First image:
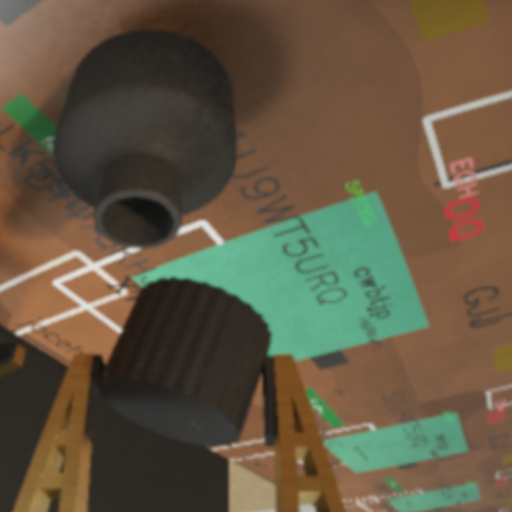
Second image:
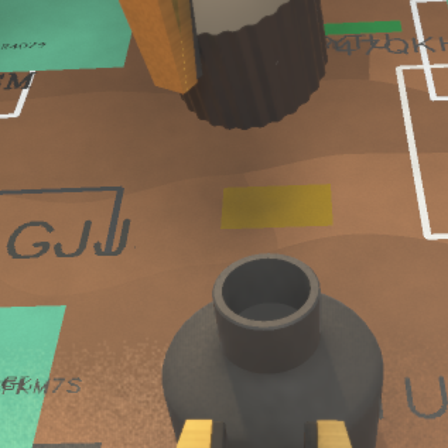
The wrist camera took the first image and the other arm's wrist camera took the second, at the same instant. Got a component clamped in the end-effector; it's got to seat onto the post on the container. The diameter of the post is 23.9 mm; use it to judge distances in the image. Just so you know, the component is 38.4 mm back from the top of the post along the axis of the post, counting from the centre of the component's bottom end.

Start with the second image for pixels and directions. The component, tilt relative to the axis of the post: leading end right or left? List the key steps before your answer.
Leading end at [251, 66]
10 mm back along its center line: [240, 23]
If it were straight, that would be at [247, 12]
The difference has a component of 8.1 px left
At about 5.51 px/mm, that's 8.1 / 5.51 = 1.5 mm
Its rear end leans asin(1.5 / 10) = 9° that way, so its leading end points right
So: Right

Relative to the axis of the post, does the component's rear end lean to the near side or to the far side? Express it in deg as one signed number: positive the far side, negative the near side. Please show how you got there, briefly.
If it were straight, the component would be seen about 62° from end-on
It's seen about 46° from end-on
Its rear end leans 62 - 46 = 16° to the near side, so its leading end points to the far side
So: -16

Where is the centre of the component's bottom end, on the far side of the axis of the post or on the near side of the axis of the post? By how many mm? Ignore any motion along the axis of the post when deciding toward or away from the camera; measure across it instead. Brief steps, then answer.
The second image: leading end at [251, 66], post at [266, 288]
The first image: leading end at [203, 320], post at [137, 222]
Let g be the gap along the axis, d the offset away from the second image's camera, and s the offset to the right in the second image
s ≈ 0.5 mm
In the second image it looks 42.4 mm out along the axis: 0.72 g + 0.69 d = 42.4
In the first image it looks 19.1 mm out along the axis: 0.74 g - 0.46 d + 0.49 s = 19.1
Solving: g = 38.6 mm, d = 21.1 mm
So: Far side, 21.1 mm

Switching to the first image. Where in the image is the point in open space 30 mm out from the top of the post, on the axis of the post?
[128, 316]

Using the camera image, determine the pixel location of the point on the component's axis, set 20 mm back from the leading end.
[170, 405]

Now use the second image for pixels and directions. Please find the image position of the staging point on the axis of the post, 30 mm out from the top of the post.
[256, 170]

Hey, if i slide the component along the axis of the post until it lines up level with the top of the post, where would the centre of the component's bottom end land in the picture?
[263, 225]

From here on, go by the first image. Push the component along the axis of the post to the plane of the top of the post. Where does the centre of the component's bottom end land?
[204, 191]
